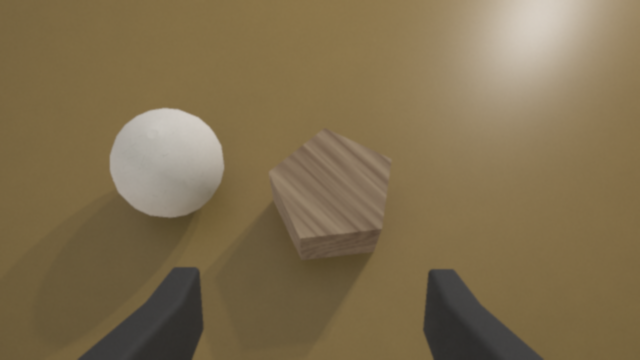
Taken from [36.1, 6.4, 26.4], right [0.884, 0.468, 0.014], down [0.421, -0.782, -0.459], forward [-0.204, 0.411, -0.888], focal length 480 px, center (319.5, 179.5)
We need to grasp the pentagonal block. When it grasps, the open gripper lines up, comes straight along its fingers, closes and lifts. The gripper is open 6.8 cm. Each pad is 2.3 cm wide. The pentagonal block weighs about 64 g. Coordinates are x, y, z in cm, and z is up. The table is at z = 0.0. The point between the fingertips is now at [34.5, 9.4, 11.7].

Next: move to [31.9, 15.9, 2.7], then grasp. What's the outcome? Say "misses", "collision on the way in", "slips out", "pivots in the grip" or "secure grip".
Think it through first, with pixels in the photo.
Open fingertips: [264, 210] and [390, 211]
Their height above the table: 2.7 cm
Way in: clear.
The fingers overlap it by 1.9 cm from their tips.
Width at the pads: 5.6 cm
Once gripped, the pads press on it about 20° from head-on.
Weight: about 64 g
Center of mass: [332, 197]
The pads can hold that.
Answer: secure grip
